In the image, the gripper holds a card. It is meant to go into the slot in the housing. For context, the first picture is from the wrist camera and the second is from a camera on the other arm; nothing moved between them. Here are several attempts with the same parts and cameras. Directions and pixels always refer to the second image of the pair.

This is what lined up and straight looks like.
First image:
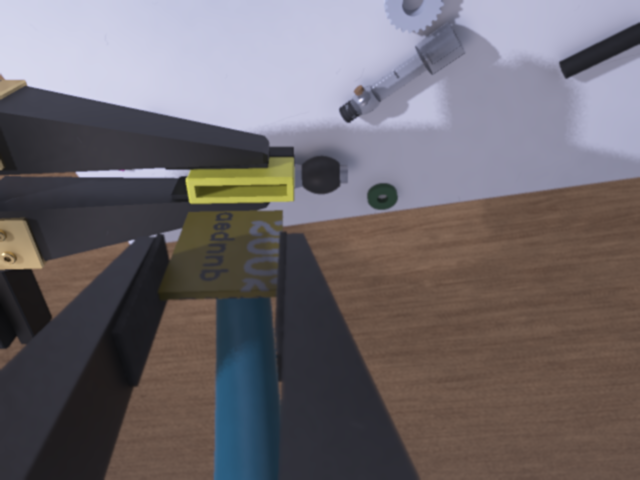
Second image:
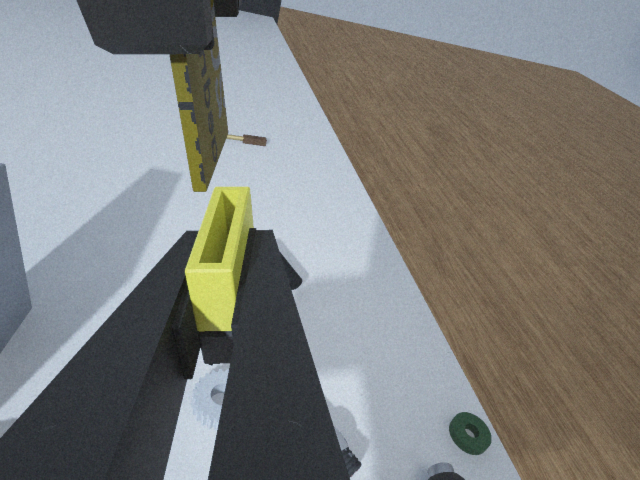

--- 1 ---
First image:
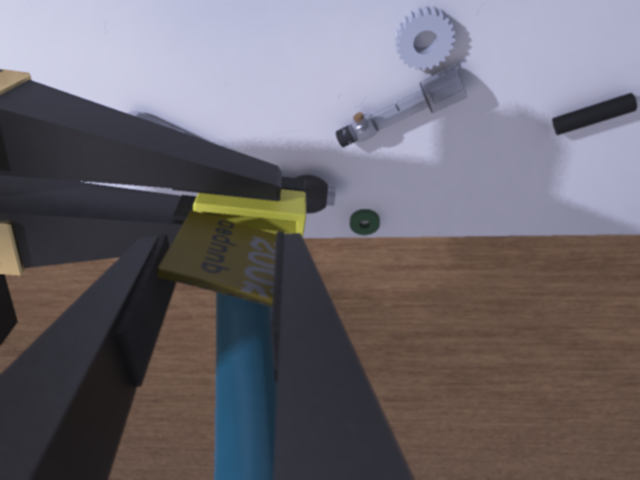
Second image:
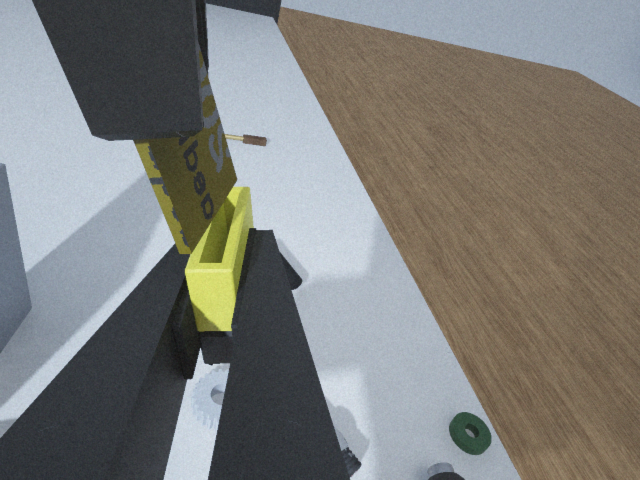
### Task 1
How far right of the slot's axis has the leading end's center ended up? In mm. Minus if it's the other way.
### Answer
-1.5
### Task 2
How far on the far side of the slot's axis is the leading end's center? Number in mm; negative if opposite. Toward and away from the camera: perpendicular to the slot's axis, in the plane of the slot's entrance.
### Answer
-3.0

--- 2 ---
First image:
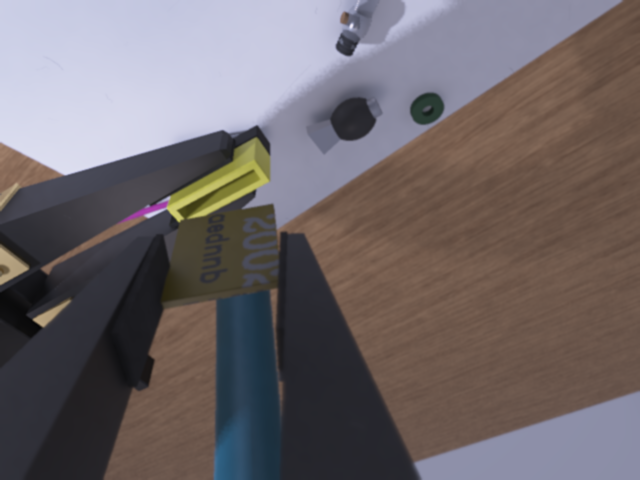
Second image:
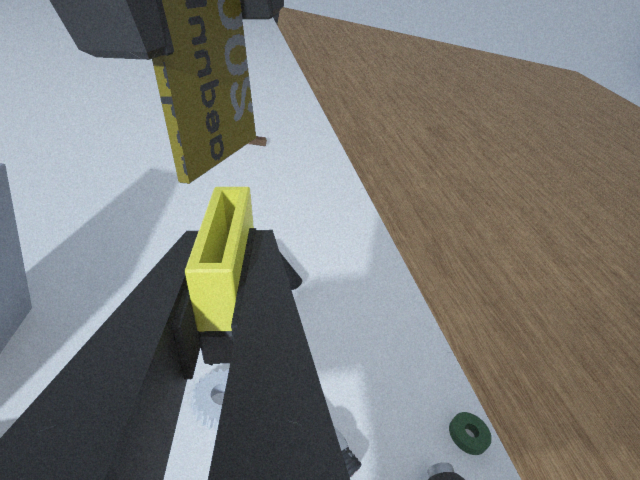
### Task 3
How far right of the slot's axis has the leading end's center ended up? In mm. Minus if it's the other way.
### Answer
+1.6
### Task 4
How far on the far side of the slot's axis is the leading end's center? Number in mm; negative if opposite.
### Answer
+3.5

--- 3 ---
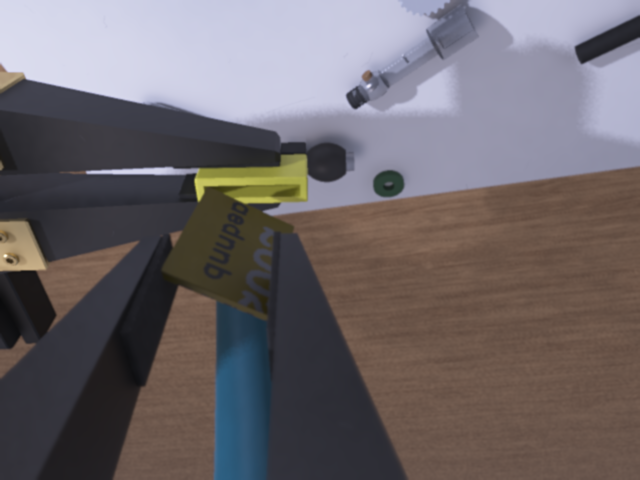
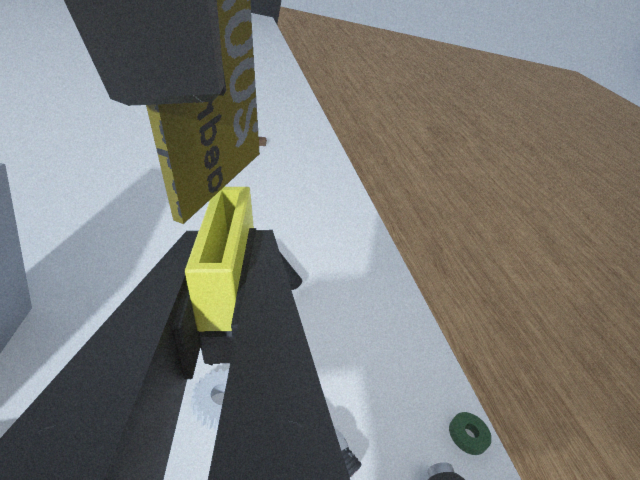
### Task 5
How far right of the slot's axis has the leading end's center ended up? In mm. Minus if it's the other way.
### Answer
+0.7

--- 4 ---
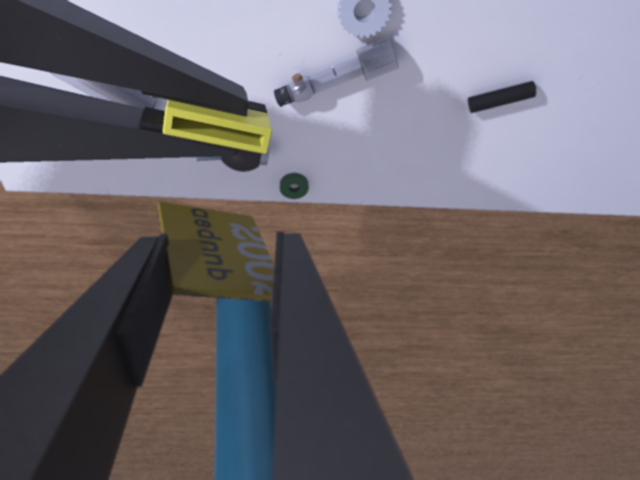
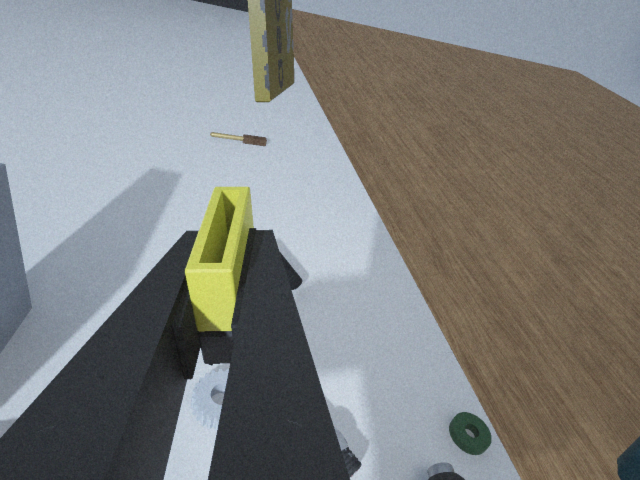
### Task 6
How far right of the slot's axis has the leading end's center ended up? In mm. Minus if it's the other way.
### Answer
+11.6
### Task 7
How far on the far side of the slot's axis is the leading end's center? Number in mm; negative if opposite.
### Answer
-2.8
